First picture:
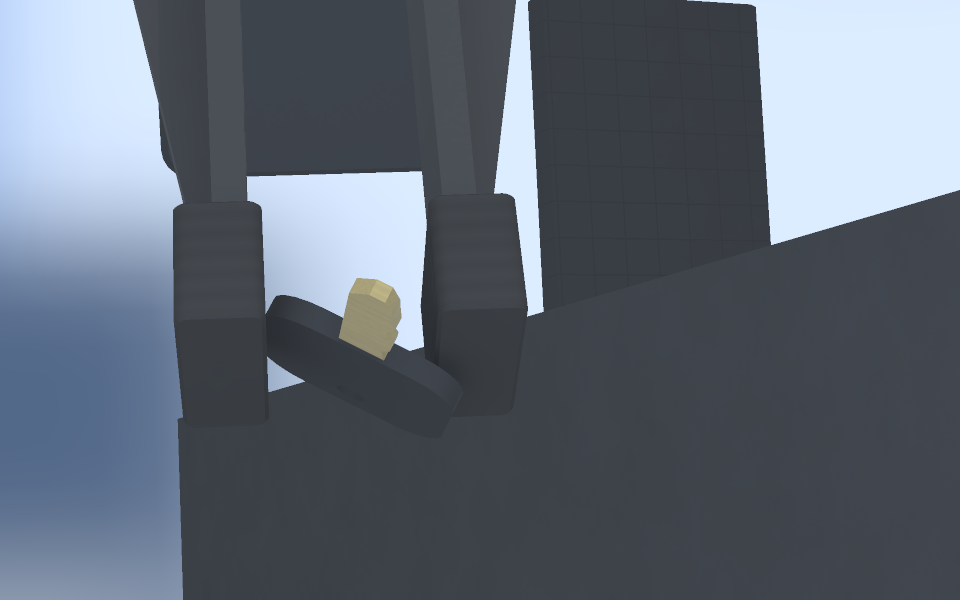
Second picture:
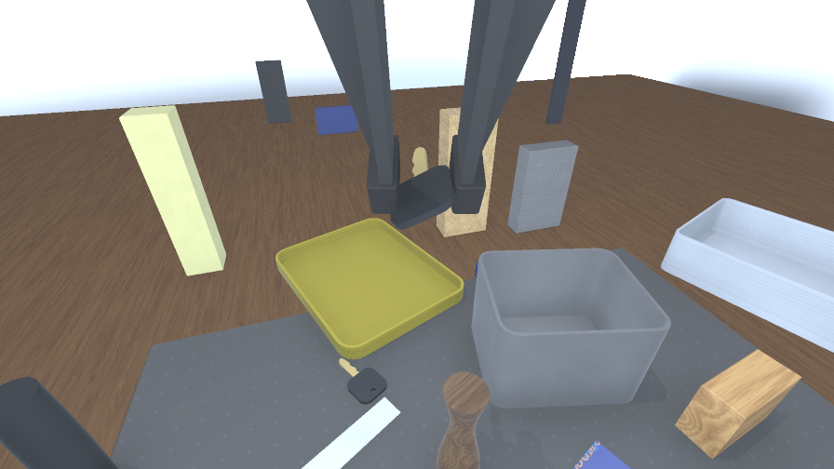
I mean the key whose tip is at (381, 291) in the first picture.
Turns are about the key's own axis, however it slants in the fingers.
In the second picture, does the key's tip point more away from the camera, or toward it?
Away
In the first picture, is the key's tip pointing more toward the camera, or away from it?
Toward
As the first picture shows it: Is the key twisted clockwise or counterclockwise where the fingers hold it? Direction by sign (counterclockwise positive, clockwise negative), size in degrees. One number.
-29.2
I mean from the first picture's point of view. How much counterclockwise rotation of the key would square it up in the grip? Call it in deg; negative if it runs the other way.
29.2
